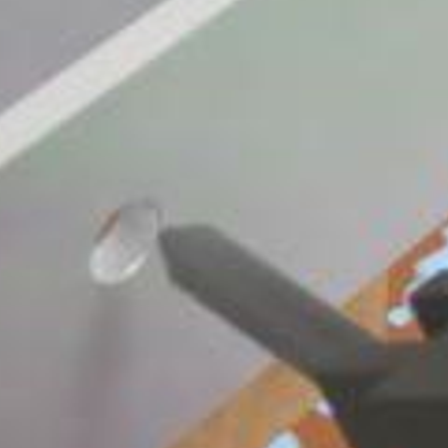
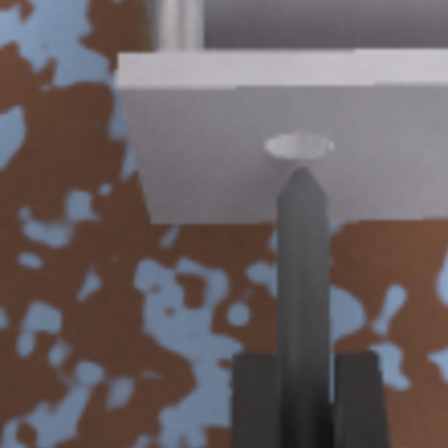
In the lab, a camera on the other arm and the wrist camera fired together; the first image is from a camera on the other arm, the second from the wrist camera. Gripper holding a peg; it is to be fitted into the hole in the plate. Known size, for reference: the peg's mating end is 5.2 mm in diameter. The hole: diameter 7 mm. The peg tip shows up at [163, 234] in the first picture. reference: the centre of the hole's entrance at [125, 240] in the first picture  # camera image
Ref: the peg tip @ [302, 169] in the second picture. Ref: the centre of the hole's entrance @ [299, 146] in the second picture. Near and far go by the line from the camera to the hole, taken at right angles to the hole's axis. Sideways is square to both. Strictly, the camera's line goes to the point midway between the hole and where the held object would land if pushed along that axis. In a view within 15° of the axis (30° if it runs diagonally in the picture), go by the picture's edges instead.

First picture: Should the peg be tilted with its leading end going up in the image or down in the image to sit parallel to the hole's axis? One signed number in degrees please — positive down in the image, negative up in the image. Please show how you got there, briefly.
Leading end at [163, 234]
10 mm back along its center line: [264, 304]
If it were straight, that would be at [266, 302]
The difference has a component of 2.7 px down in the image
At about 14.33 px/mm, that's 2.7 / 14.33 = 0.2 mm
Its rear end leans asin(0.2 / 10) = 1° that way, so its leading end points up in the image
So: +1
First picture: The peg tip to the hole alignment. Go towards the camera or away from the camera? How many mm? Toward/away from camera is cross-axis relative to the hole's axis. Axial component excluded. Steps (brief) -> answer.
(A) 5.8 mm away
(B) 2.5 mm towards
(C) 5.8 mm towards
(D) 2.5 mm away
The first picture: leading end at [163, 234], hole at [125, 240]
The second picture: leading end at [302, 169], hole at [299, 146]
Let g be the gap along the axis, d the offset away from the first picture's camera, and s the offset downward in the first picture
s ≈ -1.9 mm
In the first picture it looks 2.0 mm out along the axis: 0.86 g + 0.51 d = 2.0
In the second picture it looks 0.2 mm across the axis (right is positive): 0.55 d - 0.83 s = 0.2
Solving: g = 3.8 mm, d = -2.5 mm
So: D
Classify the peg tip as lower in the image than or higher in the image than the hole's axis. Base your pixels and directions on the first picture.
higher
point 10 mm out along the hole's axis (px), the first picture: [226, 307]
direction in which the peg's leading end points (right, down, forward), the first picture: [-0.67, -0.40, 0.62]
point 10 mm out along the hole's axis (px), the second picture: [302, 236]
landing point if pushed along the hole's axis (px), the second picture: [301, 135]
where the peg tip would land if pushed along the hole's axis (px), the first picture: [125, 209]
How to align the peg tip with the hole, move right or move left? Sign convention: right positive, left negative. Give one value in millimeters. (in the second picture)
-0.2
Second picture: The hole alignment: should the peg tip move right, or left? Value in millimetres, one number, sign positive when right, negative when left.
-0.2
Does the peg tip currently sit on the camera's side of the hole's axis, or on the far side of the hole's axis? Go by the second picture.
camera's side
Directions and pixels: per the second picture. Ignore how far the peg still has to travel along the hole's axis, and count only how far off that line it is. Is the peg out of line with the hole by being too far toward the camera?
Yes
